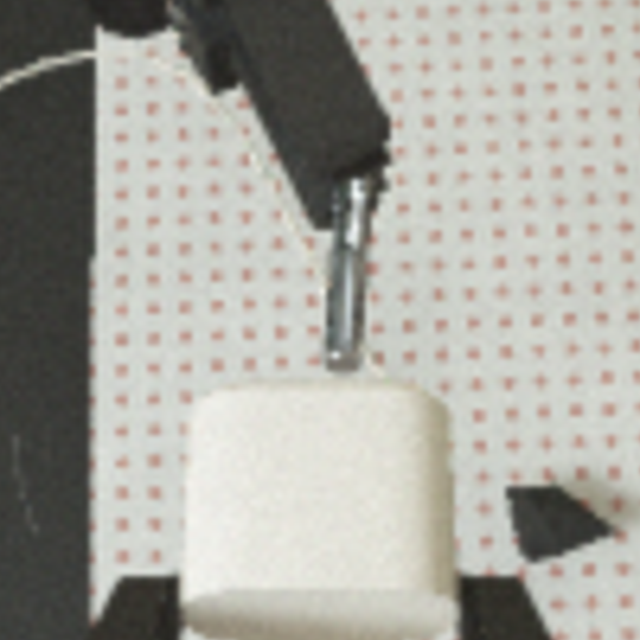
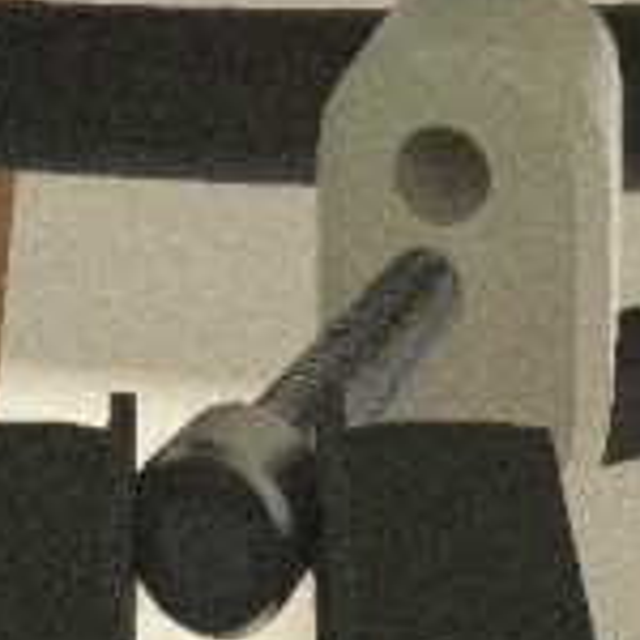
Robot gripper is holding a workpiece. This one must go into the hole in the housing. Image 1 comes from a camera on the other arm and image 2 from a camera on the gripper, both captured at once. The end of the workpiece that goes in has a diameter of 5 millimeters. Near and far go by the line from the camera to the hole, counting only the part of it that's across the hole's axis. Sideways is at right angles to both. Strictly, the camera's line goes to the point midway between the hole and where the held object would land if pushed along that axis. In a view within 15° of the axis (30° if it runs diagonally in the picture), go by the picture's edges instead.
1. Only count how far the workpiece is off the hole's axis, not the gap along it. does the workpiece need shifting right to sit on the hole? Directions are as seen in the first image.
yes
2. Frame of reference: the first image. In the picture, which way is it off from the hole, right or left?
left
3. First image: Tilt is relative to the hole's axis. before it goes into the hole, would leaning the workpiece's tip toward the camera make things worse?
yes
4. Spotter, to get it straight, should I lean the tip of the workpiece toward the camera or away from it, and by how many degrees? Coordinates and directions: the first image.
Away from the camera, 7°
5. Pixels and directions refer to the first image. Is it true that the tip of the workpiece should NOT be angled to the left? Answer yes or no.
yes
